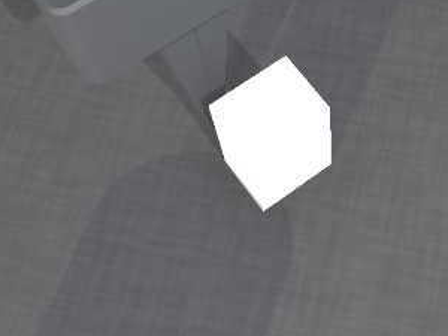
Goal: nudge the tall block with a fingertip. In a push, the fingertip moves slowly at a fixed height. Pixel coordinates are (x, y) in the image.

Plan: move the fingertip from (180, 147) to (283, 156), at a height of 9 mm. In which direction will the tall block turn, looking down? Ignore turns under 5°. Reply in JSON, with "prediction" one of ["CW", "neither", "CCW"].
{"prediction": "CCW"}
